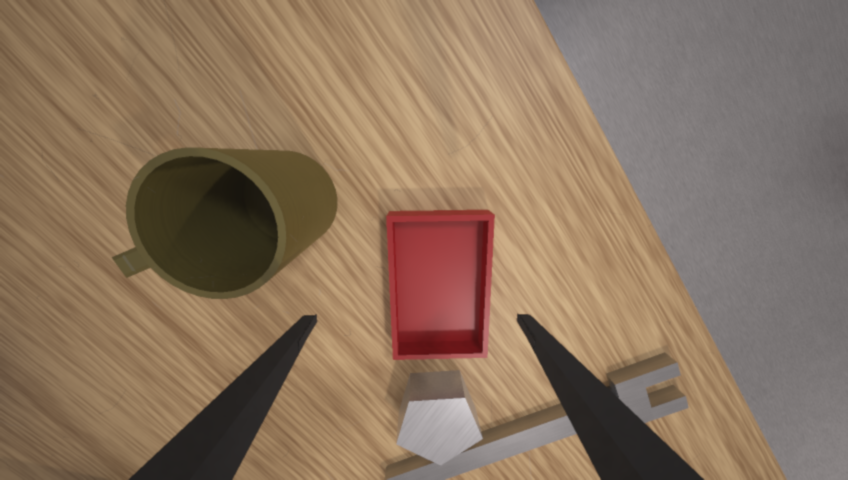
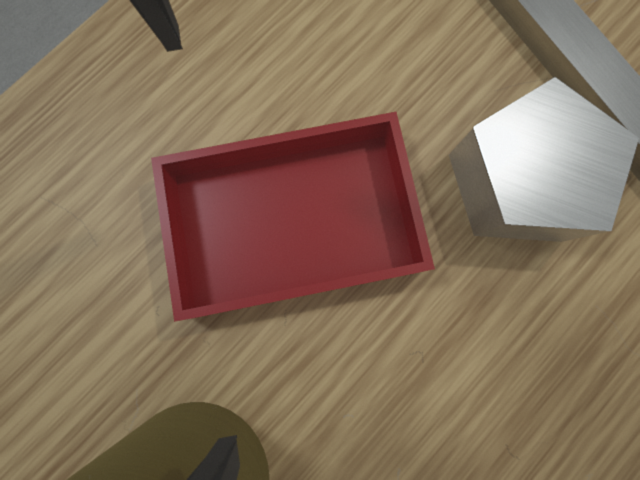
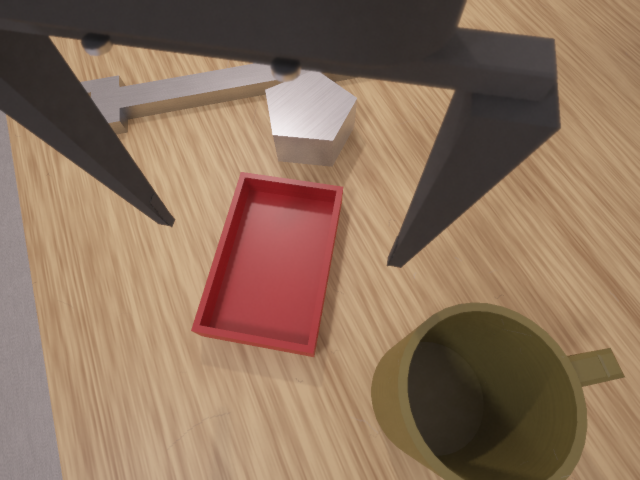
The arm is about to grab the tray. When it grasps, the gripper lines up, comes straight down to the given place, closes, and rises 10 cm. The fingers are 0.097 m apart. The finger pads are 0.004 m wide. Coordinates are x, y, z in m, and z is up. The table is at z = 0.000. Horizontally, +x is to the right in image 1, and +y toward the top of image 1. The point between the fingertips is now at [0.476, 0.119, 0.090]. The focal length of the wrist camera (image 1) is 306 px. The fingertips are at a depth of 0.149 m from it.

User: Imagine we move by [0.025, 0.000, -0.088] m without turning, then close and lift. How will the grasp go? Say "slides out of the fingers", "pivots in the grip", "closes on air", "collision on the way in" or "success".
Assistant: success

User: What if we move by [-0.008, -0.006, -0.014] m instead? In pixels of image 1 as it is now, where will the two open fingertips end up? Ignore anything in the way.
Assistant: [311, 315] and [493, 314]

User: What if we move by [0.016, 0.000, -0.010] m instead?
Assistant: [354, 307] and [541, 306]

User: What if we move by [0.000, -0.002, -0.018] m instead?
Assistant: [328, 304] and [506, 304]

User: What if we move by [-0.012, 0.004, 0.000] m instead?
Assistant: [290, 309] and [492, 309]
